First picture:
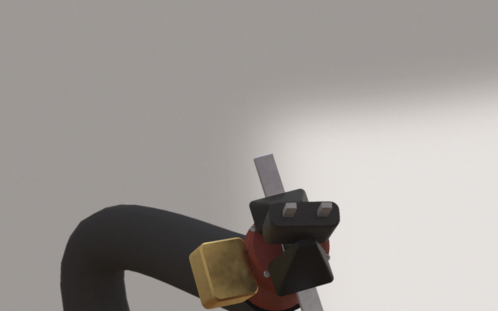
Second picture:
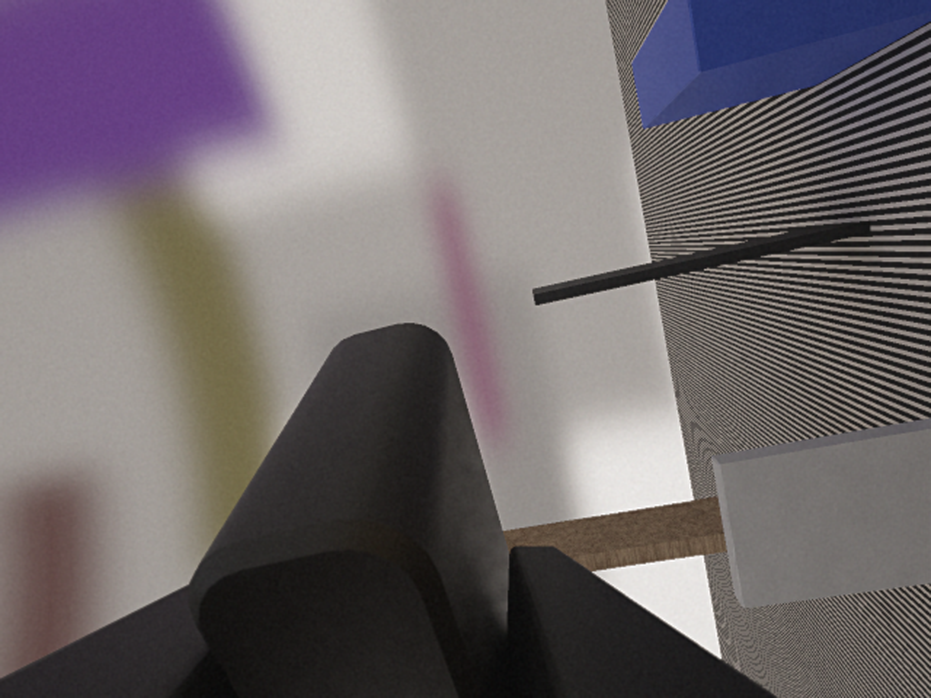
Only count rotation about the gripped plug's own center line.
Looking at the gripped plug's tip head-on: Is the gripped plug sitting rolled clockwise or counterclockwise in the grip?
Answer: clockwise
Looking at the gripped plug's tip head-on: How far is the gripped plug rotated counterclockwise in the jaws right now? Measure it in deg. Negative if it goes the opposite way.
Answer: -14
